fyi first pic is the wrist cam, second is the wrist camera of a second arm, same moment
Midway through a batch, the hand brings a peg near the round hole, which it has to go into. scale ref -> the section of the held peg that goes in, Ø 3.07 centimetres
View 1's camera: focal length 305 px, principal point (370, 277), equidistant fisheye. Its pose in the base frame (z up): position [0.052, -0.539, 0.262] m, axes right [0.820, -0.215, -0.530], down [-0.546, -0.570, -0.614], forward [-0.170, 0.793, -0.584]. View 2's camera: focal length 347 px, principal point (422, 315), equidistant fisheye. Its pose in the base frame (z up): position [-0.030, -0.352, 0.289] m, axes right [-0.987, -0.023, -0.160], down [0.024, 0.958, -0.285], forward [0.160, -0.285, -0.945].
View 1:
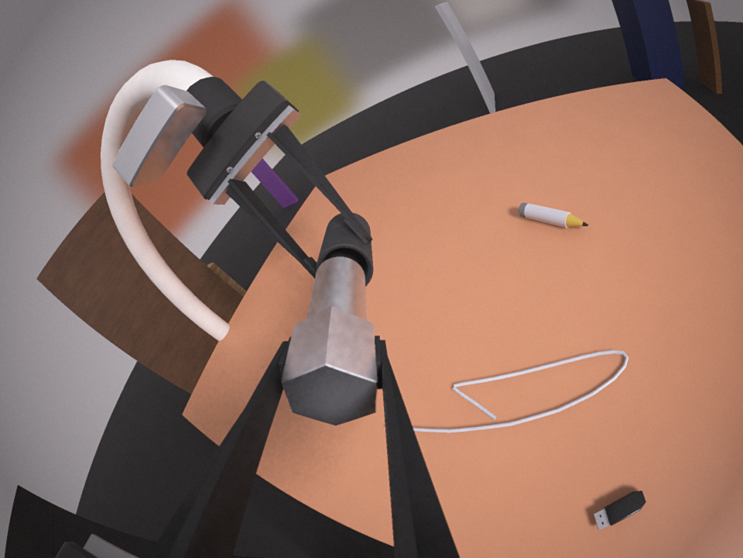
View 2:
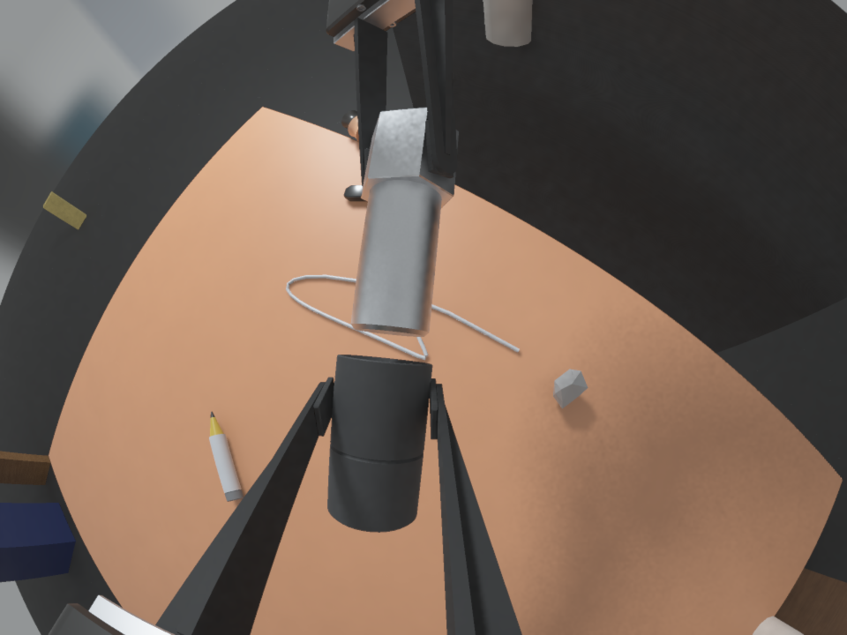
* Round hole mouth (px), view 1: (344, 270)
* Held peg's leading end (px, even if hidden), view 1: (340, 277)
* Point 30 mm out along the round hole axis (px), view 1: (342, 296)
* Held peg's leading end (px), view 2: (389, 333)
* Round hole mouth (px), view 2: (384, 359)
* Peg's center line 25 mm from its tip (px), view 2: (396, 270)
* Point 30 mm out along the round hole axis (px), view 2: (392, 284)
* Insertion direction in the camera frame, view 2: [-0.10, 0.99, -0.09]
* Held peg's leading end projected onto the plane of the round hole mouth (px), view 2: (386, 359)
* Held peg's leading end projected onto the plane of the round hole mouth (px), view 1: (341, 269)
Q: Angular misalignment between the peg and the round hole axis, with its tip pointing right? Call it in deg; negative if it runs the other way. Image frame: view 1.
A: -1
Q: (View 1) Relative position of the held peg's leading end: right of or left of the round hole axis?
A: Left
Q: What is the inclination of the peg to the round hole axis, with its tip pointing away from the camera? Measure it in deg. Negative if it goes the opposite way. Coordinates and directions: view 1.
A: -1
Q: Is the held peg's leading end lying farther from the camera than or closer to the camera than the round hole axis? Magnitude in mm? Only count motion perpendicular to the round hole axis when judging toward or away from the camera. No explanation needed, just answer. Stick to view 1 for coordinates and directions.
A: 0.6 mm closer
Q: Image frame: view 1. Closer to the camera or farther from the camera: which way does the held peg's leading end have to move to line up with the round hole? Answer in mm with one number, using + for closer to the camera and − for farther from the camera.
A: -0.6
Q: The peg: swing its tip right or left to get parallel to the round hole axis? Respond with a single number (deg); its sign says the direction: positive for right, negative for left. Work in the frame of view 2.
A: 0
